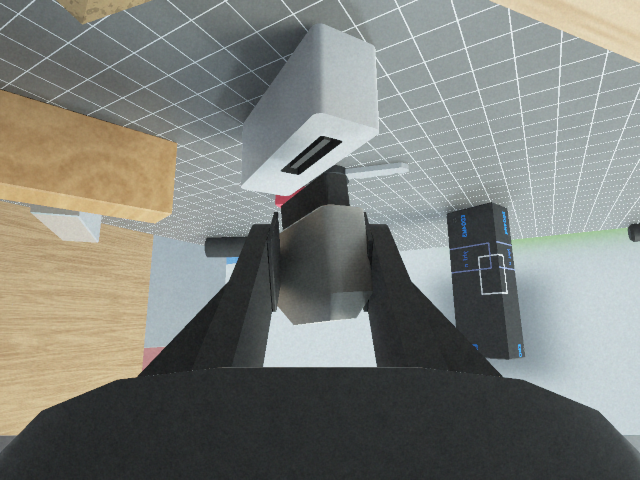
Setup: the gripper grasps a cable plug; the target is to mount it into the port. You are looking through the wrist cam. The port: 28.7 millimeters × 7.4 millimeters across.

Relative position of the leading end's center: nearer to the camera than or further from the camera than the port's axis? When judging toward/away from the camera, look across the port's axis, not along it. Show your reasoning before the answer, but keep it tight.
Leading end at [310, 191], port at [308, 157]
Gap along the axis ≈ 12.6 mm
Pushed straight in, it lands at [310, 151]
Its miss has a component of 5.9 px nearer to the camera
Scale that way ≈ 1.42 px/mm
Offset = 5.9 / 1.42 = 4.2 mm
So: nearer
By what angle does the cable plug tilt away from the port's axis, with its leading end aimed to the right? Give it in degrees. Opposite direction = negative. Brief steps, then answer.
Leading end at [310, 191]
30 mm back along its center line: [320, 294]
If it were straight, that would be at [311, 295]
The difference has a component of 9.3 px to the right
At about 3.64 px/mm, that's 9.3 / 3.64 = 2.6 mm
Its rear end leans asin(2.6 / 30) = 5° that way, so its leading end points to the left
So: -5
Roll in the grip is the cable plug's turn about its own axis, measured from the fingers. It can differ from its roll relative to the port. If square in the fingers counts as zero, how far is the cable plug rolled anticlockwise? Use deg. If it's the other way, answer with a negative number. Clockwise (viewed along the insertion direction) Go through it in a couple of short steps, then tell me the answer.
Across its leading end, its midline runs from [299, 190] to [321, 192]
Square in the fingers, that would run from [298, 192] to [322, 190]
So it's rolled about 30° clockwise
So: -30
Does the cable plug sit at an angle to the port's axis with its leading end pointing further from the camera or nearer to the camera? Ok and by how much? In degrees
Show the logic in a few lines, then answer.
If it were straight, the cable plug would be seen about 70° from end-on
It's seen about 70° from end-on
Its rear end leans 70 - 70 = 0°
So: 0 degrees
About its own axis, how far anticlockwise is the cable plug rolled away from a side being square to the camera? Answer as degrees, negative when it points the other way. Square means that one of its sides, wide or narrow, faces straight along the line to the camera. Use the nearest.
-30
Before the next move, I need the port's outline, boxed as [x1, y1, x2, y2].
[279, 135, 344, 175]
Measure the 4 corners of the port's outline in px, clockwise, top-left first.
[279, 171], [321, 135], [344, 141], [299, 175]
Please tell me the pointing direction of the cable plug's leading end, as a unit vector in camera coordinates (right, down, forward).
[-0.09, -0.97, 0.22]
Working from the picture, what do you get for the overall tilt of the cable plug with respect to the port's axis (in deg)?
5
